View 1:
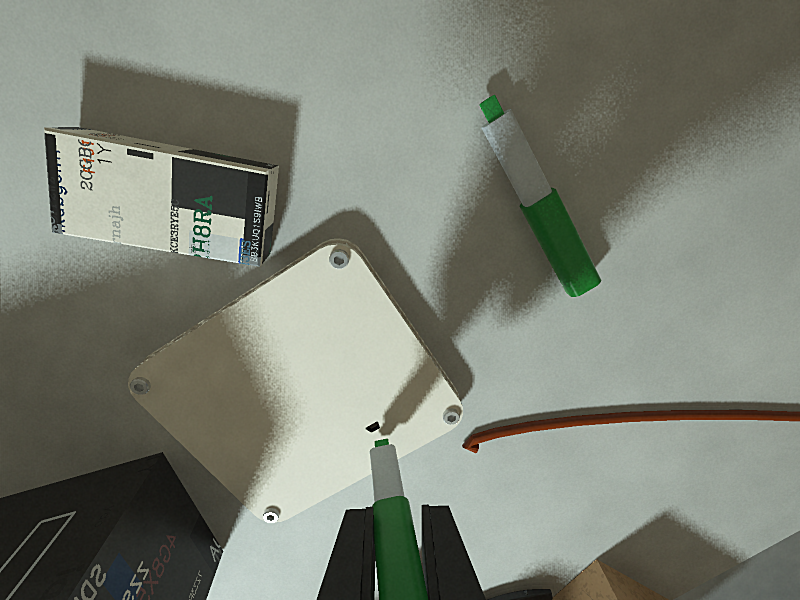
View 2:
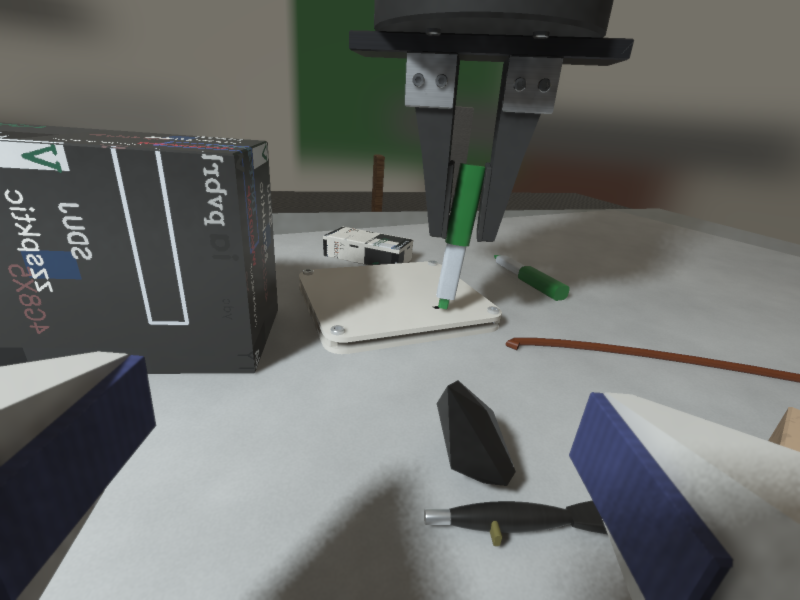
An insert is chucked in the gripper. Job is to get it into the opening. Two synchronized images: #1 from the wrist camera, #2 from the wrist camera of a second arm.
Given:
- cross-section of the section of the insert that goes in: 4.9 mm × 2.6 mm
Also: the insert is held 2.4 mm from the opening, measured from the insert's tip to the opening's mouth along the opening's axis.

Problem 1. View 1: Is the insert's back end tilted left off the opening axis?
No
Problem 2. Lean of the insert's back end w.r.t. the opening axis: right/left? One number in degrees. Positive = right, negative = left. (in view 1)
3.9
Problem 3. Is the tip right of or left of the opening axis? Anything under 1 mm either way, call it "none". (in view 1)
Right
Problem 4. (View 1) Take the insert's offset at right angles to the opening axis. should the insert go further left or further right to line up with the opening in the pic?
further left
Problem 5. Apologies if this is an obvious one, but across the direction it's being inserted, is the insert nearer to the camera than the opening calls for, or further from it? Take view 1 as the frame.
further
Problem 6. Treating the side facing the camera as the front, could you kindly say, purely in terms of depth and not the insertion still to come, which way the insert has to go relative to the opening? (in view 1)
Toward the front
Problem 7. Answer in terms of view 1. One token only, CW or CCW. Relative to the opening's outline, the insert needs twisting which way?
CCW
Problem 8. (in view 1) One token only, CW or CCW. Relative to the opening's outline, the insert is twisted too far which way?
CW
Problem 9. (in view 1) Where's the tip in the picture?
(381, 442)
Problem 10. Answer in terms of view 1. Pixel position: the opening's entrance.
(373, 427)
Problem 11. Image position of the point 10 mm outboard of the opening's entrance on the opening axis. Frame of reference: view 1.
(373, 446)
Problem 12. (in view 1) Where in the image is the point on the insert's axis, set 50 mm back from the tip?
(399, 566)
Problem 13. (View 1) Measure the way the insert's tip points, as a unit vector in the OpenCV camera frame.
[-0.12, -0.30, 0.95]
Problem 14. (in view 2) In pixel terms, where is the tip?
(443, 307)
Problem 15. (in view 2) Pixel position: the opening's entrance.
(437, 307)
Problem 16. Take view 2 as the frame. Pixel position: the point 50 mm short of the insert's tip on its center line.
(465, 202)
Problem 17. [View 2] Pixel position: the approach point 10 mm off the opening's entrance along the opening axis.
(440, 288)
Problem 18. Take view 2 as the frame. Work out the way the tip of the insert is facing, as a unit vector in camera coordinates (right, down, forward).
[-0.15, 0.91, 0.38]
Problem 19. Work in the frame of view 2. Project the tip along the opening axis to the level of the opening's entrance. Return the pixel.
(442, 312)
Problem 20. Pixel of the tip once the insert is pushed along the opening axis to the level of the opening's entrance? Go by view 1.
(381, 438)
